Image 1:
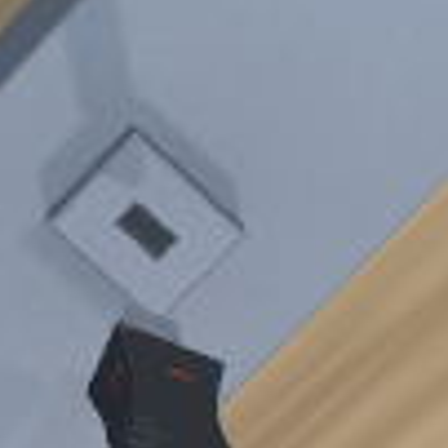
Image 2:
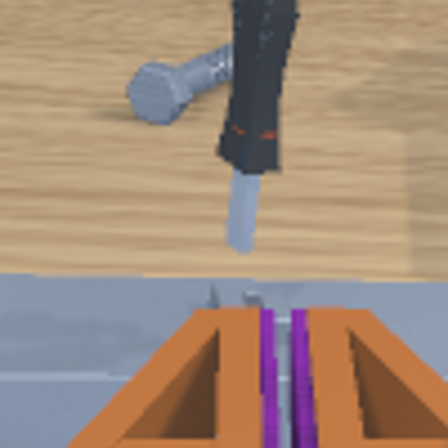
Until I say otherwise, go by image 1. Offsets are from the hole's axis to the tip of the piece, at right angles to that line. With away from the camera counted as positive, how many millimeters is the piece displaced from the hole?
4.8 mm
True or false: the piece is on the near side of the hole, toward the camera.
False
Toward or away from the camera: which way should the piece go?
Toward the camera
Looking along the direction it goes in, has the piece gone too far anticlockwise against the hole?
Yes
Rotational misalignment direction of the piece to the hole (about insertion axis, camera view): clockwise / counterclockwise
counterclockwise
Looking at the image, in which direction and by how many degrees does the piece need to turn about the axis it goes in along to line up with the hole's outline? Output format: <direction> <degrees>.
clockwise 21
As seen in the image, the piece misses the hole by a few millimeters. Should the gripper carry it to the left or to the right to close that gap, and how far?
To the right, 0.9 mm
